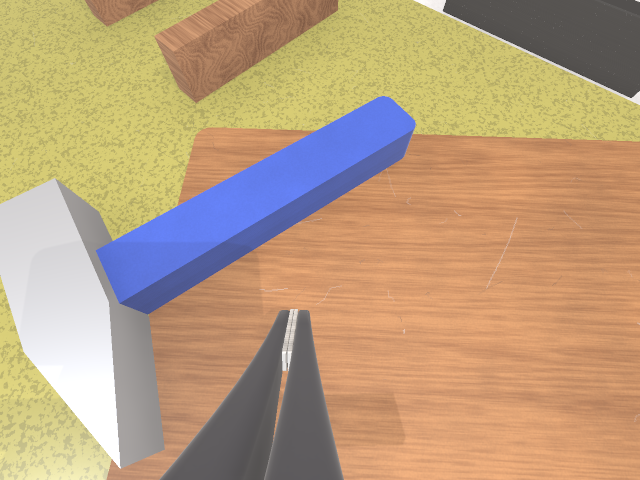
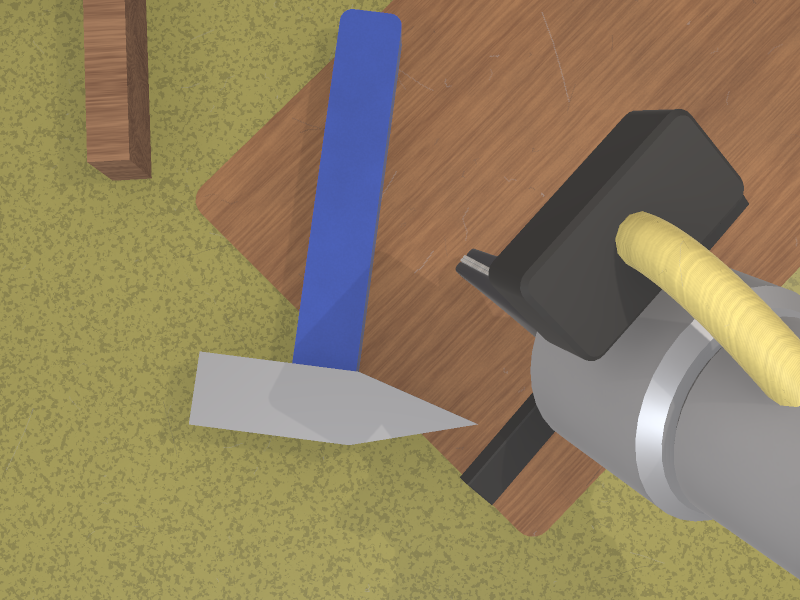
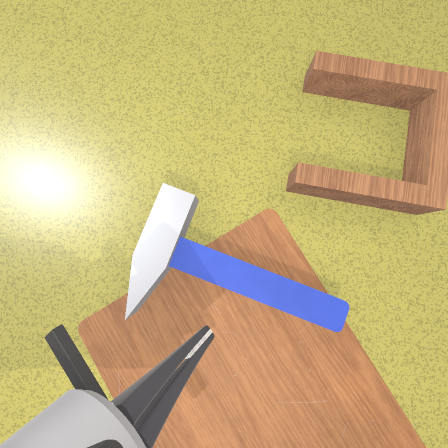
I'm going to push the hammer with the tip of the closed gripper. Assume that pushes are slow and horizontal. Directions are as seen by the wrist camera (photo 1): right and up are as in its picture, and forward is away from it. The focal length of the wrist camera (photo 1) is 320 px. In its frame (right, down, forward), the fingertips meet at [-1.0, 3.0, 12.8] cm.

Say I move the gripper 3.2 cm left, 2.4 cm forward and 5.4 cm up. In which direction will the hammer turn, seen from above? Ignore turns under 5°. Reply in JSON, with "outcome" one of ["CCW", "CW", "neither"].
{"outcome": "CCW"}

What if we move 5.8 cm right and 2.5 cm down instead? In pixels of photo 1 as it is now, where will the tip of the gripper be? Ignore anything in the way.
[438, 378]

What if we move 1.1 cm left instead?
[266, 316]

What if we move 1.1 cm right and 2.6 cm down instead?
[323, 381]

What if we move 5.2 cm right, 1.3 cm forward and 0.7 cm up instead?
[414, 293]
